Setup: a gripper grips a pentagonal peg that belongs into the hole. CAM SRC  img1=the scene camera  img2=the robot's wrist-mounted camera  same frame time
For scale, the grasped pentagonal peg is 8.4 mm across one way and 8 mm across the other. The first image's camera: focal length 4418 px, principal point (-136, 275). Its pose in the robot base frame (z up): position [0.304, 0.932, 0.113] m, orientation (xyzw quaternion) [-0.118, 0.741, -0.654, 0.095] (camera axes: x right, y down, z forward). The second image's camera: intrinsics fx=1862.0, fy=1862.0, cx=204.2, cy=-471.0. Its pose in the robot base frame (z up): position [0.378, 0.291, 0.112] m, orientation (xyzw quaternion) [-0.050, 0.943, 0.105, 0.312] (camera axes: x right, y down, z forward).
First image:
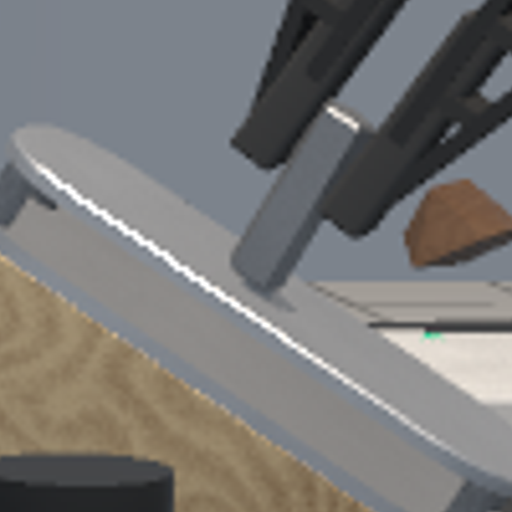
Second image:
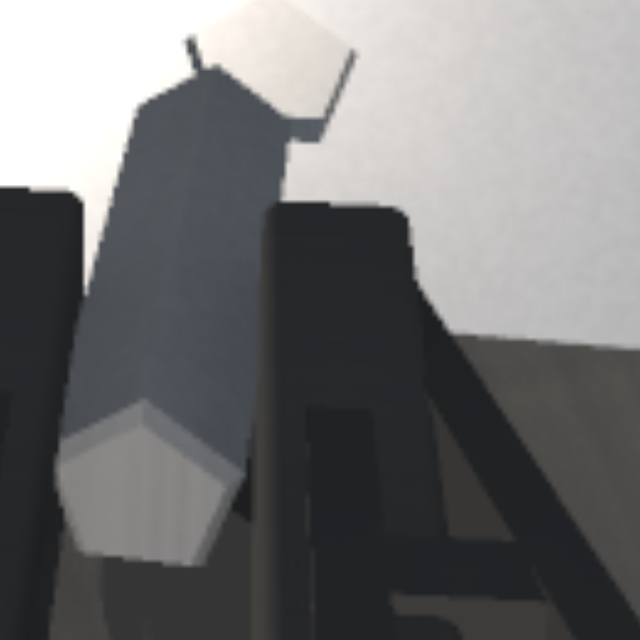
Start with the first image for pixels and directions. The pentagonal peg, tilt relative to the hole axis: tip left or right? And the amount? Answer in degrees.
right, 1.7°

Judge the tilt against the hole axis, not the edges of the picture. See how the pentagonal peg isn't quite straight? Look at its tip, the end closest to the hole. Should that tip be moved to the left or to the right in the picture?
Left

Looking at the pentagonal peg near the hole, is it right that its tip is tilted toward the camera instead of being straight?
No

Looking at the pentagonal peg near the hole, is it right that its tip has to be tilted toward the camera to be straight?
Yes

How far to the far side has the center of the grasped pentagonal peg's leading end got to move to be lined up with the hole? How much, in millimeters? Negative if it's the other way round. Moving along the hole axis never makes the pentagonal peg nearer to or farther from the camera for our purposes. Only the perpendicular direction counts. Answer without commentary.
2

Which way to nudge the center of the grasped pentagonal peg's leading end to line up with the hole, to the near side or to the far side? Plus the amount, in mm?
far side, 2 mm

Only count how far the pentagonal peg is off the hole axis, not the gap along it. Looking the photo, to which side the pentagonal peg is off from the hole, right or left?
Left

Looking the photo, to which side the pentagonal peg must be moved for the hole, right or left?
Right
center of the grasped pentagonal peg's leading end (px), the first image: (251, 276)
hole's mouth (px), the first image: (267, 294)
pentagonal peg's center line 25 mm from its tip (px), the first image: (344, 122)
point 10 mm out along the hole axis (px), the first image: (306, 234)
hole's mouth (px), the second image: (269, 72)
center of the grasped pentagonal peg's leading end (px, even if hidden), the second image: (214, 129)
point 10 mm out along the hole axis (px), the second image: (257, 174)
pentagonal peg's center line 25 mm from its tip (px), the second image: (145, 473)
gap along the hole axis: 1 mm
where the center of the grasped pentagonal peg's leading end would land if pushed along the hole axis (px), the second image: (217, 115)
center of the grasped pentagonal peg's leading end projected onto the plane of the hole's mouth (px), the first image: (246, 285)

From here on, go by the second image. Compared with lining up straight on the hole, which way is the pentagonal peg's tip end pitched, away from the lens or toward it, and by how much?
Toward the lens, 2.6°

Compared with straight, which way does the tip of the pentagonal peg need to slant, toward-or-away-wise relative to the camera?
Away from the camera
